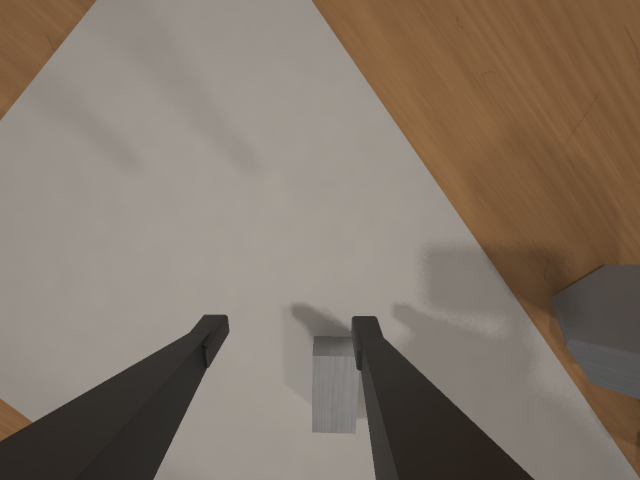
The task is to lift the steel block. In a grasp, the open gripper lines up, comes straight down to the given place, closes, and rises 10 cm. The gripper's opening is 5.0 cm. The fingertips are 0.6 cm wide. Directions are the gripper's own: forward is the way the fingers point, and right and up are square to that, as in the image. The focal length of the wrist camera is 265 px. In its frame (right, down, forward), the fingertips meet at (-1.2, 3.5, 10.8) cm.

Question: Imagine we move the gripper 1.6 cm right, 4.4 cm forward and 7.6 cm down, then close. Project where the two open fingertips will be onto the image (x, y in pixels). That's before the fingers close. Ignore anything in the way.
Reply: (289, 387) and (366, 388)

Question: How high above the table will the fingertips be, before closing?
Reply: 0.7 cm

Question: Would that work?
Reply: Yes.
